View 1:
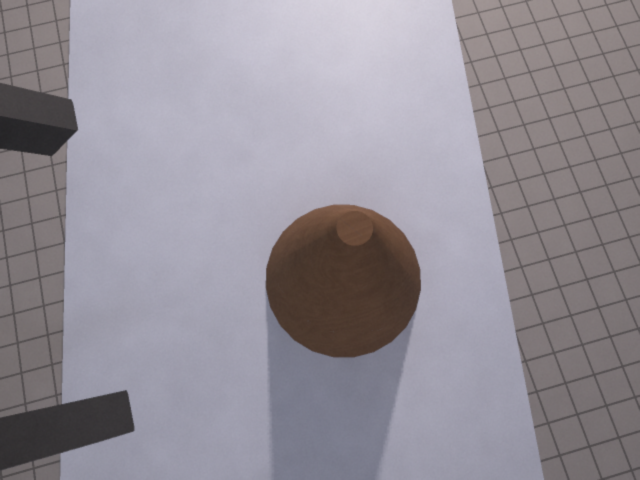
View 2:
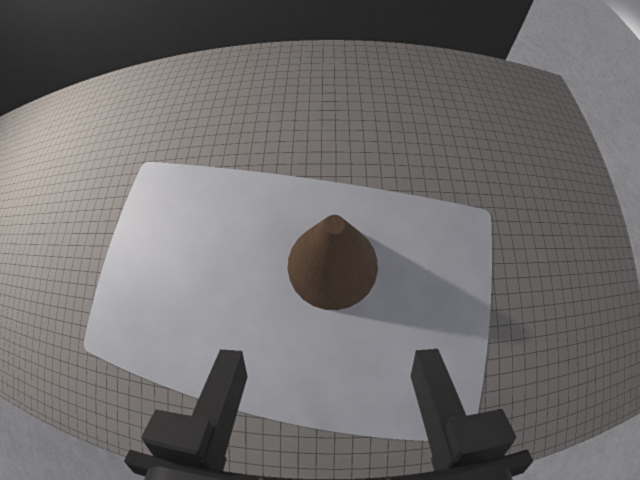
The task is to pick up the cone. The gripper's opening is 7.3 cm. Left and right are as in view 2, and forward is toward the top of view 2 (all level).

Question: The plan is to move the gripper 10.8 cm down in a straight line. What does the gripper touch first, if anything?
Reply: Nothing
